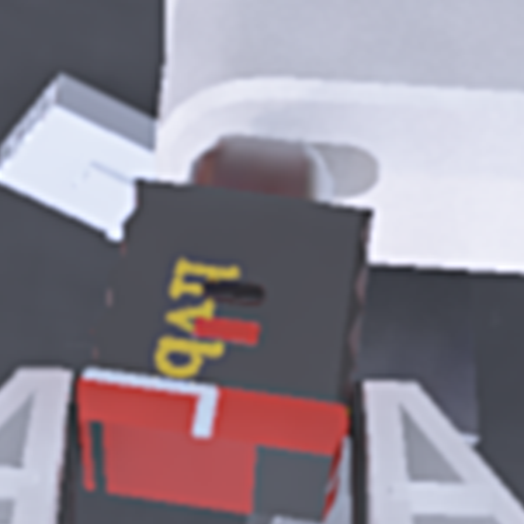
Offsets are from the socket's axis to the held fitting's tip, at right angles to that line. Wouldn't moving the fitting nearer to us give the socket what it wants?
No
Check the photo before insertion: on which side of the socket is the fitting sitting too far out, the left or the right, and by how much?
The left, 3.1 mm
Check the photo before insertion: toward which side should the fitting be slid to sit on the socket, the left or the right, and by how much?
The right, 3.1 mm
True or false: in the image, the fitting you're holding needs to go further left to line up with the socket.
False
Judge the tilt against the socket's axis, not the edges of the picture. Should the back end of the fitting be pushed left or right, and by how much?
Right, 5°
